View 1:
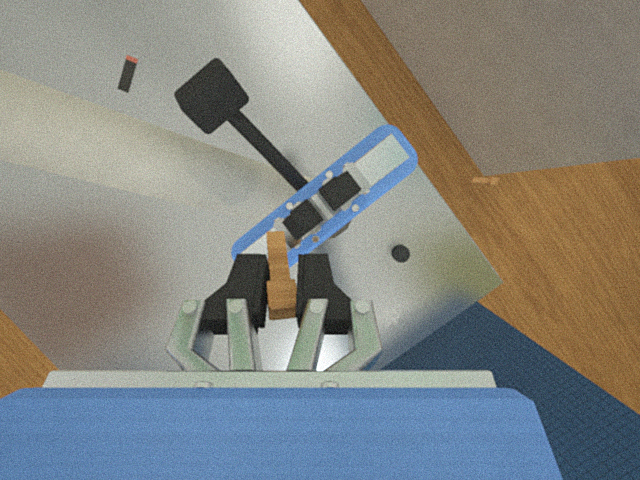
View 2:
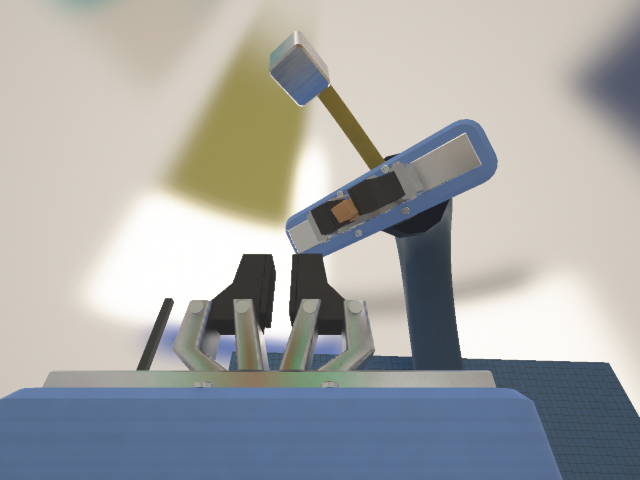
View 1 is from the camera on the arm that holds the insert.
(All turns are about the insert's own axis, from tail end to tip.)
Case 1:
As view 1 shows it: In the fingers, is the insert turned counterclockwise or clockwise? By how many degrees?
7° clockwise
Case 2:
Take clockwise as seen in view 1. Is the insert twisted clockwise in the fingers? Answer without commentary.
Yes
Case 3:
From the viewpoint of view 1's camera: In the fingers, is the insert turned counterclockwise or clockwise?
Clockwise
